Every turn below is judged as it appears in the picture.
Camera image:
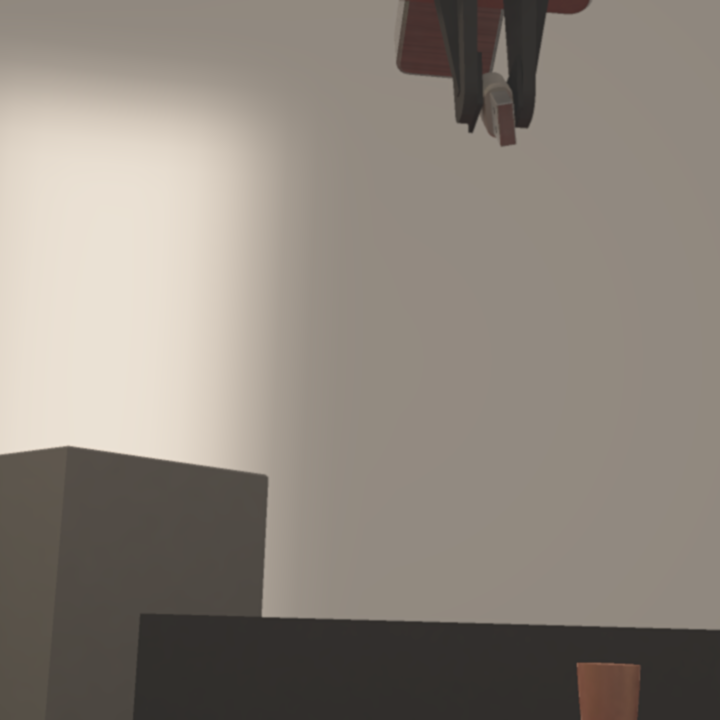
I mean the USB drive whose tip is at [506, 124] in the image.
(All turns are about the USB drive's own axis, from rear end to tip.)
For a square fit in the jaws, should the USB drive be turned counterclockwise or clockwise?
clockwise
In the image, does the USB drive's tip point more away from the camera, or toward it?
toward
